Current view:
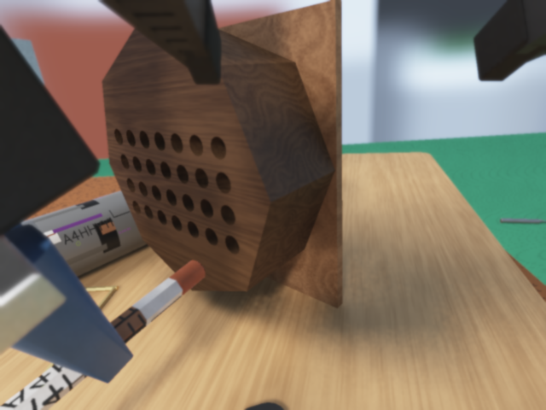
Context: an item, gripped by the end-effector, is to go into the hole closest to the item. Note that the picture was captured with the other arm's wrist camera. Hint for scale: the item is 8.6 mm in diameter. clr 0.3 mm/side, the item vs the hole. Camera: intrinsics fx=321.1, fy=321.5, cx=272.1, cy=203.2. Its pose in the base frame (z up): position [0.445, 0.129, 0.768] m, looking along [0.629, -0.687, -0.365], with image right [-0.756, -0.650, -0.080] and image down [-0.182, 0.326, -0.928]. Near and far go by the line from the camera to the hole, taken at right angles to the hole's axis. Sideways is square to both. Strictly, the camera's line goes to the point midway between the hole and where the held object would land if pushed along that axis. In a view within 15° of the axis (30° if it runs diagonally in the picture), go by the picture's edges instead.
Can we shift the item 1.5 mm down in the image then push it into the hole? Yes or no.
No. That move goes the wrong way. Swing the item's back end 8° up in the image and 4° farther from the camera, pivoting on its leading end. Move the item 1.5 mm up in the image. Then push it straight in.
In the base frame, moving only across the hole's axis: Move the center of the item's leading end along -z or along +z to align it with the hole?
+z
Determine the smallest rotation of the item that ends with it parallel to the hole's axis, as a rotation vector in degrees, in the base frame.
[4, 0, -8]
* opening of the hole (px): (232, 244)
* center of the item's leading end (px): (198, 267)
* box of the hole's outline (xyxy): [225, 235, 239, 254]
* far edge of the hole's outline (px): (227, 247)
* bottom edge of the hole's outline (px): (237, 253)
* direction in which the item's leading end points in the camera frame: [0.53, -0.42, 0.74]
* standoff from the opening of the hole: 19.3 mm
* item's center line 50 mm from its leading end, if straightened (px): (64, 345)
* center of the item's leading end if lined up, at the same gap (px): (197, 264)
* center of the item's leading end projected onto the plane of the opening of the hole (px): (233, 247)
